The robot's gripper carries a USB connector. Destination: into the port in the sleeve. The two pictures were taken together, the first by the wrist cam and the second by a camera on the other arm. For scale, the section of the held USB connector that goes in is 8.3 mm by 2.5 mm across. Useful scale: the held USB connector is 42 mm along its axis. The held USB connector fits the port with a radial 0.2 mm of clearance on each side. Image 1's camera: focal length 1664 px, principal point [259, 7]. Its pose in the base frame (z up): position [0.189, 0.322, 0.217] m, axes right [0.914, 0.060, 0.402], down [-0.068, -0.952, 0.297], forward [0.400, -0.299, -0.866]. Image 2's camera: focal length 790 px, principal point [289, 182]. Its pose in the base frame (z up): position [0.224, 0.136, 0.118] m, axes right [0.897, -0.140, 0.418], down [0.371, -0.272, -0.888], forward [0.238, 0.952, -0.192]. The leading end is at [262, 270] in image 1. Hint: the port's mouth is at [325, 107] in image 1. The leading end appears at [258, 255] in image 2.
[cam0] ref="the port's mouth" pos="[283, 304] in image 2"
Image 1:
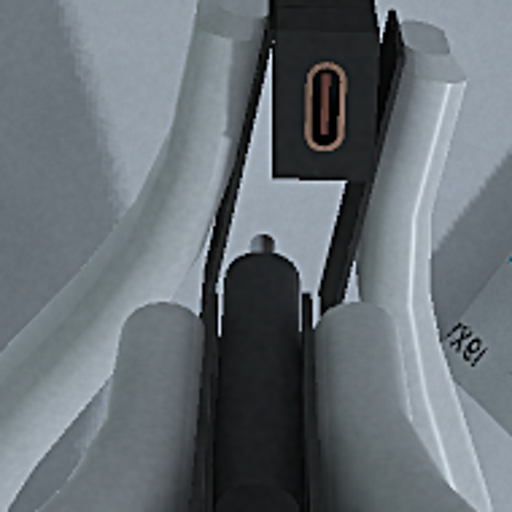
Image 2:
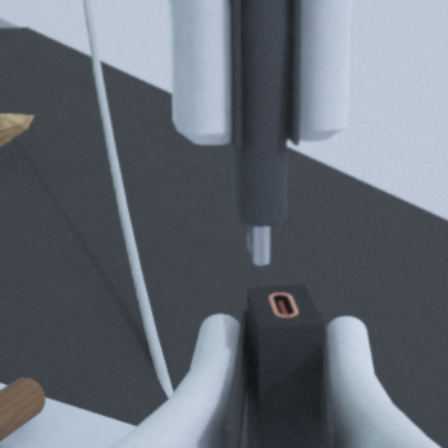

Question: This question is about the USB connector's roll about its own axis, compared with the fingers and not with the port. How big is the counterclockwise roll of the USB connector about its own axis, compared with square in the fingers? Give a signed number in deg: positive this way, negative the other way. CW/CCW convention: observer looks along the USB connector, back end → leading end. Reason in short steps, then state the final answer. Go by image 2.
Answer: Across its leading end, its midline runs from [249, 256] to [266, 254]
Square in the fingers, that would run from [249, 256] to [266, 254]
So it's rolled about 0°
Answer: 0
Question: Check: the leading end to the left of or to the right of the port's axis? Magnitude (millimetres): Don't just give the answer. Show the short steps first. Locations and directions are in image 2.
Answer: Leading end at [258, 255], port at [283, 304]
Gap along the axis ≈ 14.0 mm
Pushed straight in, it lands at [257, 338]
Its miss has a component of 25.1 px left
Scale that way ≈ 6.06 px/mm
Offset = 25.1 / 6.06 = 4.1 mm
Answer: left, 4.1 mm
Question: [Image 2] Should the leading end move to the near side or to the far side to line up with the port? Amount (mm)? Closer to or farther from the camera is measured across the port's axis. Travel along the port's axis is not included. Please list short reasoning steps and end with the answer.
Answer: Image 2: leading end at [258, 255], port at [283, 304]
Image 1: leading end at [262, 270], port at [325, 107]
Let g be the gap along the axis, d the offset away from image 2's camera, and s the offset to the right in image 2
s ≈ -4.1 mm
In image 2 it looks 7.4 mm out along the axis: 0.91 g + 0.42 d + 0.01 s = 7.4
In image 1 it looks 15.5 mm out along the axis: 0.36 g - 0.9 d + 0.25 s = 15.5
Solving: g = 14.1 mm, d = -12.7 mm
Answer: far side, 12.7 mm
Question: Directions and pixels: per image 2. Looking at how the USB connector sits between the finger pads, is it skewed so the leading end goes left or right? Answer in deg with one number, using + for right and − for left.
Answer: 0
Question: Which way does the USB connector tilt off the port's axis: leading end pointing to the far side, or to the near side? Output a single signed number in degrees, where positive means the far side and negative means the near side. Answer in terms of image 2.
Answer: +3
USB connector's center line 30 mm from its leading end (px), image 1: [259, 453]
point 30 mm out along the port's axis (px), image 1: [335, 230]
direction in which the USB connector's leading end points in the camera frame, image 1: [0.01, -0.35, 0.94]
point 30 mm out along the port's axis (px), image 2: [285, 135]
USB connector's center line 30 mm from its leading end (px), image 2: [259, 59]
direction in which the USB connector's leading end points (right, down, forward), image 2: [-0.02, 0.95, 0.32]
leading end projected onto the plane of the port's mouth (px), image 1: [263, 211]
